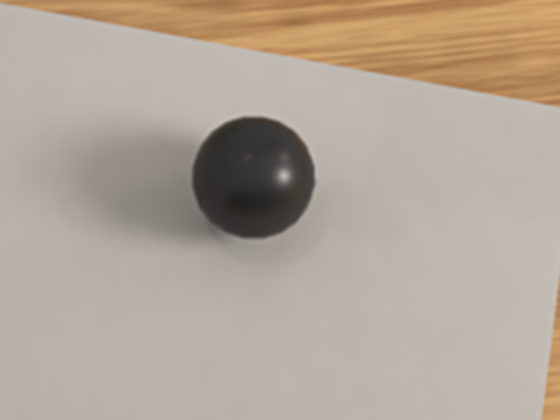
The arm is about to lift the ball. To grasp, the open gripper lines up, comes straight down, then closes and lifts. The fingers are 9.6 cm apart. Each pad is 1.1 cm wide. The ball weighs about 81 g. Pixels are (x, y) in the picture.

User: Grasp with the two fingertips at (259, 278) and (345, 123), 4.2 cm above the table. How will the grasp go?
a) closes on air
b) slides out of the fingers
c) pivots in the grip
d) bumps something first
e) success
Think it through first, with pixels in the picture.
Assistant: Way in: clear.
The fingers overlap it by 1.0 cm from their tips.
They meet a corner or a slope.
That's too steep for friction to hold.
Answer: b
